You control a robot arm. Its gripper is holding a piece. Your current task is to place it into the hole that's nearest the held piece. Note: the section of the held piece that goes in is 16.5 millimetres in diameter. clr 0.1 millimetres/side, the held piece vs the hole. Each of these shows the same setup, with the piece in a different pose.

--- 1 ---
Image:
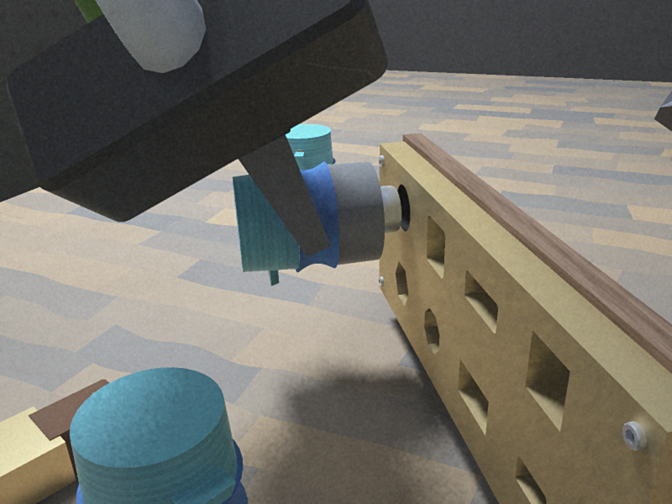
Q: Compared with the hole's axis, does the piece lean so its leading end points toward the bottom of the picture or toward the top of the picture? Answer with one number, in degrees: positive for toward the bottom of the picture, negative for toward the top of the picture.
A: 0
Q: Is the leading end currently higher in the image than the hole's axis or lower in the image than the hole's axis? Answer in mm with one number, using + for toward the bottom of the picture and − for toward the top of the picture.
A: 0
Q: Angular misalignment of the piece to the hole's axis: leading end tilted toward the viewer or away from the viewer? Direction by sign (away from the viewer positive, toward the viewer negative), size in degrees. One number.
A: 0
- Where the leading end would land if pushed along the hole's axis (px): [403, 207]

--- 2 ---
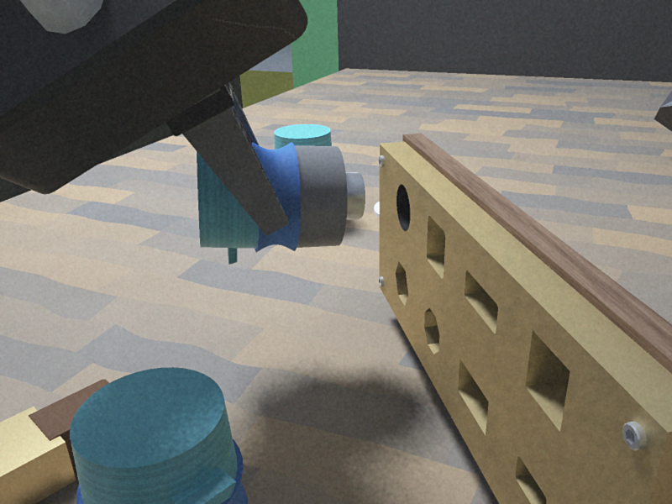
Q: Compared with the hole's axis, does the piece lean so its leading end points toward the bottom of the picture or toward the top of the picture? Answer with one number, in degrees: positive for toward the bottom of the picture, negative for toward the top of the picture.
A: 4
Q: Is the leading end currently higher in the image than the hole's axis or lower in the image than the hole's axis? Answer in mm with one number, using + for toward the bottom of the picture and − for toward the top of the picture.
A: -6
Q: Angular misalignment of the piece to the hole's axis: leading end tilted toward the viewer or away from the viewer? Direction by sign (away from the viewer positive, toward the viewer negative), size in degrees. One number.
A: 2
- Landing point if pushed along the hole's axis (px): [400, 191]
